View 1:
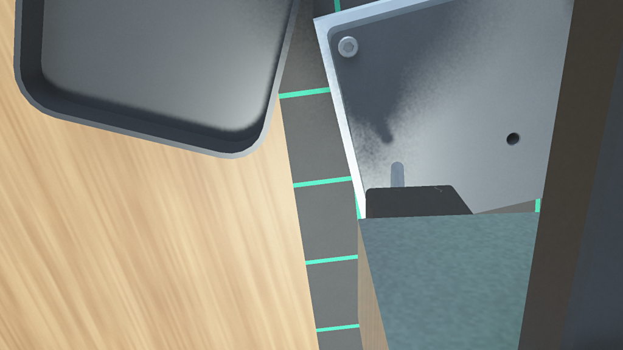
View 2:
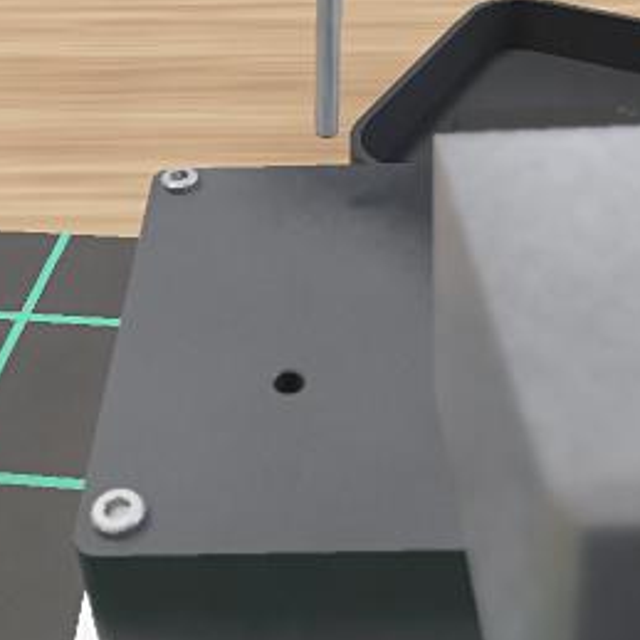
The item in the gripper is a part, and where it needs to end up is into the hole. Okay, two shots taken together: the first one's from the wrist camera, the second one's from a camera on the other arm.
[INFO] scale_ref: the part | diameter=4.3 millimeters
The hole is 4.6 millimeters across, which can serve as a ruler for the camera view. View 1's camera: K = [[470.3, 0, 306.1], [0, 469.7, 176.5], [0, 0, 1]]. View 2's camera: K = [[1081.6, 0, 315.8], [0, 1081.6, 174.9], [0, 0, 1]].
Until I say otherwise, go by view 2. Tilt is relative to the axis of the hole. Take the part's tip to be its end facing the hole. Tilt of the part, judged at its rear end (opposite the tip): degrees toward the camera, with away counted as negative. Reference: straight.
-10°

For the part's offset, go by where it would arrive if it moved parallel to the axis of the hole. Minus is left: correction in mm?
-7.4 mm

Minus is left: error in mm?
7.4 mm

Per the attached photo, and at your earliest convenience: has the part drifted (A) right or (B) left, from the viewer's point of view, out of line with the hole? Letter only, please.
A

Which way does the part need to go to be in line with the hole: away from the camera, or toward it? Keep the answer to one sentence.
It needs to go toward the camera.

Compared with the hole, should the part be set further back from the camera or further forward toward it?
Further forward

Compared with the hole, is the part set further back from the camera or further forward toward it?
Further back

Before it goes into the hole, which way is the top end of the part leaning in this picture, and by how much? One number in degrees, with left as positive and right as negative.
-3°

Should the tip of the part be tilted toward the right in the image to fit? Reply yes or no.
yes
